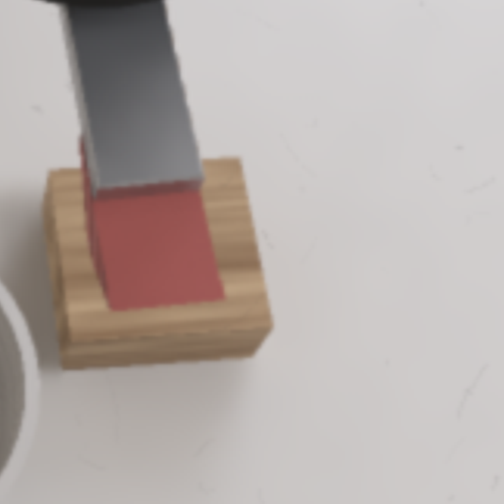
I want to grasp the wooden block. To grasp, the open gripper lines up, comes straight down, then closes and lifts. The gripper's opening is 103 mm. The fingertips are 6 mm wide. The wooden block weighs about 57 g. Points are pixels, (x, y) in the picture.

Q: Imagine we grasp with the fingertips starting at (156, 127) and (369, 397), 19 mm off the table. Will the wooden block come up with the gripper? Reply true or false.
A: false
